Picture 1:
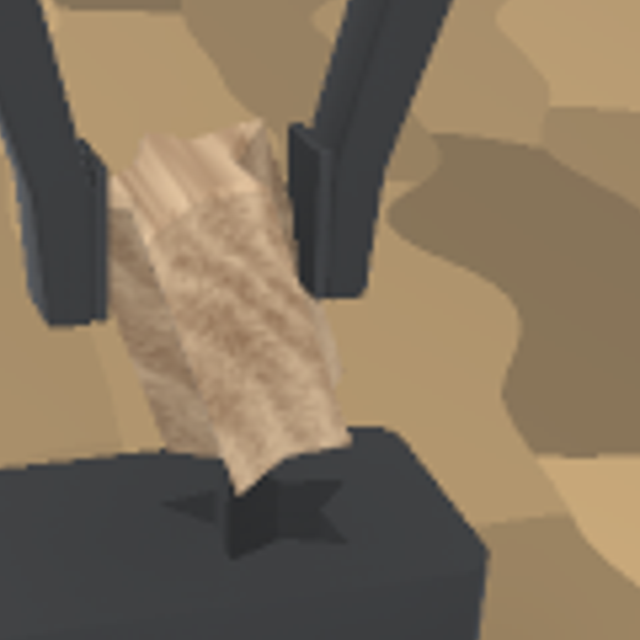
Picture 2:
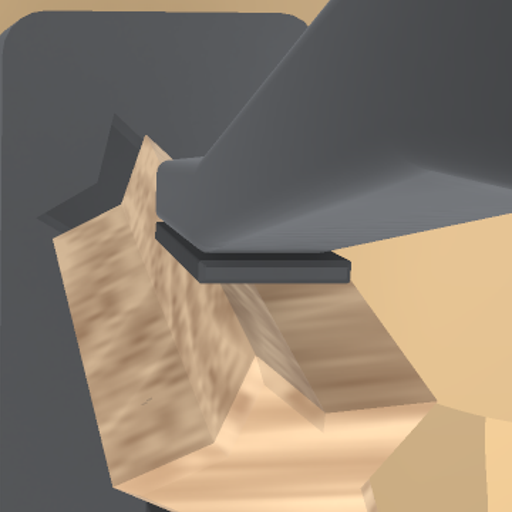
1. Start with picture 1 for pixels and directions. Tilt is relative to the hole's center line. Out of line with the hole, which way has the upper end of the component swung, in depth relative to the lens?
Toward the lens
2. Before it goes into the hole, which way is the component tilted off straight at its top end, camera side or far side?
Camera side
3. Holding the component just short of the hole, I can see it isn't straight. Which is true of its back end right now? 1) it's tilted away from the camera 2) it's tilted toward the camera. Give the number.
2
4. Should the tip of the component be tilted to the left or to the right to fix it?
The tip should be tilted to the left.
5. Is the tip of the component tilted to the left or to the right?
The tip is tilted to the right.
